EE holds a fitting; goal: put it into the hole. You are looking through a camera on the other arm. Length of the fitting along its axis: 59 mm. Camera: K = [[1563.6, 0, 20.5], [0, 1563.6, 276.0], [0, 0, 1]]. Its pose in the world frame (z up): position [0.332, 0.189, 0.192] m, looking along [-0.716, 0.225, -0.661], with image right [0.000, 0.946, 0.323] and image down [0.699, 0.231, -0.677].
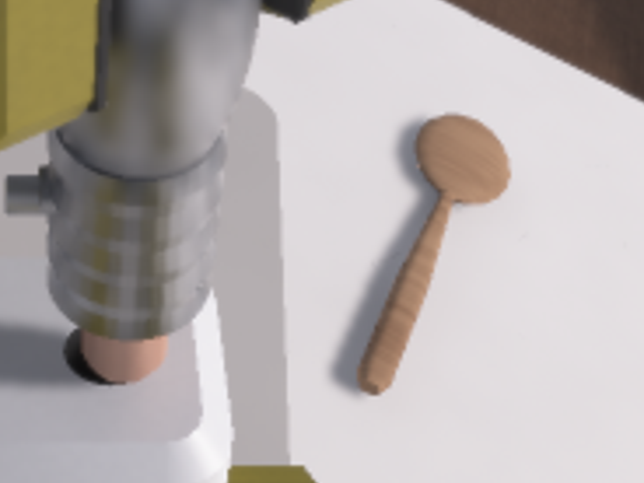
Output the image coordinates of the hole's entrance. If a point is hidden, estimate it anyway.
(109, 351)
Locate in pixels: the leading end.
(123, 358)
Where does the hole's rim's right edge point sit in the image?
(154, 354)
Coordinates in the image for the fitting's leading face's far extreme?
(125, 334)
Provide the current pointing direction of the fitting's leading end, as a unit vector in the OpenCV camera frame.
[0.01, 0.65, 0.76]
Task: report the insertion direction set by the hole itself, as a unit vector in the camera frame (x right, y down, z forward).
[0.00, 0.72, 0.70]
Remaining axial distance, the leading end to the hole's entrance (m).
0.0005 m
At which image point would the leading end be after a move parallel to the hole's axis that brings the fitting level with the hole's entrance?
(123, 363)
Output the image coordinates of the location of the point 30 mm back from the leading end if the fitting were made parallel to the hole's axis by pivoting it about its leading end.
(146, 15)
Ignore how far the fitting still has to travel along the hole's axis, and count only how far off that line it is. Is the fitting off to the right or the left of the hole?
It's off to the right.
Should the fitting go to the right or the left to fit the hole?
It should go to the left.
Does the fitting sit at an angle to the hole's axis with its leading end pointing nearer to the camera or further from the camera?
Further
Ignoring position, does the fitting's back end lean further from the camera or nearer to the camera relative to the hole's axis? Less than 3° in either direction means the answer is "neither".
Nearer
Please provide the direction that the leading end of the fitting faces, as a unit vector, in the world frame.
[-0.09, 0.33, -0.94]
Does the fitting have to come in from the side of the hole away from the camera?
No
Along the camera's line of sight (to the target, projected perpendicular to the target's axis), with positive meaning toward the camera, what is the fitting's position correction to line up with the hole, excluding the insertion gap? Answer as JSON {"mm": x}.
{"mm": -1.1}
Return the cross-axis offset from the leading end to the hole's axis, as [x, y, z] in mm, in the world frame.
[-1.2, -0.9, -0.3]
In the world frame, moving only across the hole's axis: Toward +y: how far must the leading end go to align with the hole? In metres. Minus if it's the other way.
-0.0009
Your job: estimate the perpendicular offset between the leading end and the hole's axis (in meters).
0.0015 m
